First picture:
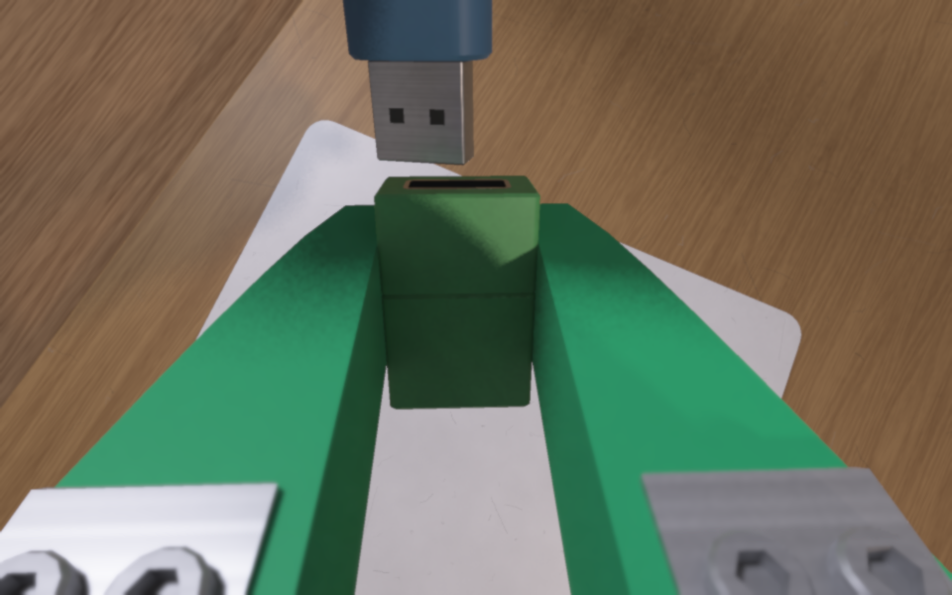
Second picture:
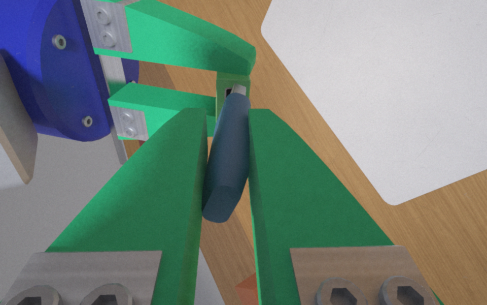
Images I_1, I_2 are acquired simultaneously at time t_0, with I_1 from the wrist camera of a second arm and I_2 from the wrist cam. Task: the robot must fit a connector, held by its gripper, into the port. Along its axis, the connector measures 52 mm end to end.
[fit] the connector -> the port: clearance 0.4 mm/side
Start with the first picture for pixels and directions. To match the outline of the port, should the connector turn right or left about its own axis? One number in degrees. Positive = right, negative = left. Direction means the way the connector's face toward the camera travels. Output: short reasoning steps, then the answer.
Across its tip, its midline runs from (383, 156) to (469, 161)
Matched to the port, that would run from (379, 160) to (471, 158)
So it's rolled about 18° left
Final answer: 18
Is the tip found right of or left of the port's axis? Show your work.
Tip at (425, 159), port at (457, 184)
Gap along the axis ≈ 3.2 mm
Pushed straight in, it lands at (426, 183)
Its miss has a component of 30.6 px left
Scale that way ≈ 7.53 px/mm
Offset = 30.6 / 7.53 = 4.1 mm
Final answer: left
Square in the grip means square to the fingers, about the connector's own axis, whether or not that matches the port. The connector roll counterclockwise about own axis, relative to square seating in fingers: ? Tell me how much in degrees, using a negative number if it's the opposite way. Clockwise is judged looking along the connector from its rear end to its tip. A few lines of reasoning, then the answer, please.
Across its tip, its midline runs from (383, 156) to (469, 161)
Square in the fingers, that would run from (379, 160) to (471, 158)
So it's rolled about 20° clockwise
Final answer: -20
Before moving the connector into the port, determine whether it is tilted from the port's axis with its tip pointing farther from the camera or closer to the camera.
farther
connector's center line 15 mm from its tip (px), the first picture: (418, 30)
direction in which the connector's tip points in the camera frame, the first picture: [0.01, 0.88, 0.47]
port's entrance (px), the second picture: (232, 103)
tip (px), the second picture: (234, 98)
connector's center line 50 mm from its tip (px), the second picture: (221, 199)
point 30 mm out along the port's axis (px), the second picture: (234, 152)
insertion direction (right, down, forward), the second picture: [-0.05, -0.63, 0.77]
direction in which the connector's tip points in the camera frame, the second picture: [0.03, -0.62, 0.78]
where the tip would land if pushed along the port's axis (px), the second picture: (234, 94)
